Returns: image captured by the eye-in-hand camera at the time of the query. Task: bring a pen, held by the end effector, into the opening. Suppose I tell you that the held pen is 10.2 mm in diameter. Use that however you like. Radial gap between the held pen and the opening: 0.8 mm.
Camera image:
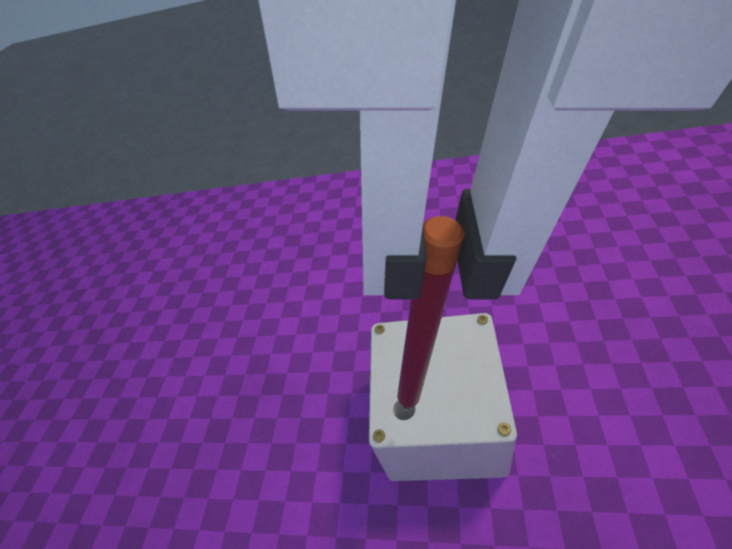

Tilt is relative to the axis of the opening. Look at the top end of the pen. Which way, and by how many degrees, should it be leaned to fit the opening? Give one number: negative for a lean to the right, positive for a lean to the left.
+10°
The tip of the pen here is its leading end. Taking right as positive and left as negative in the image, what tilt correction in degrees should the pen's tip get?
10°
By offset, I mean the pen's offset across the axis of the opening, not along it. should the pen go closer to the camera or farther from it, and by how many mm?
farther from the camera, 8.7 mm
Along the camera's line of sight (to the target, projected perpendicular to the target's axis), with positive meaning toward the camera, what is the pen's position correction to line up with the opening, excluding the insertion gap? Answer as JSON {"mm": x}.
{"mm": -8.7}
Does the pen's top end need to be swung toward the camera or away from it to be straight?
The top end needs to be swung away from the camera.
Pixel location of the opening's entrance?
[404, 409]
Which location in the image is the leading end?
[405, 409]
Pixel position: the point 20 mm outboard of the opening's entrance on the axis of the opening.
[398, 392]
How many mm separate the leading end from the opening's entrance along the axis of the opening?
18.4 mm
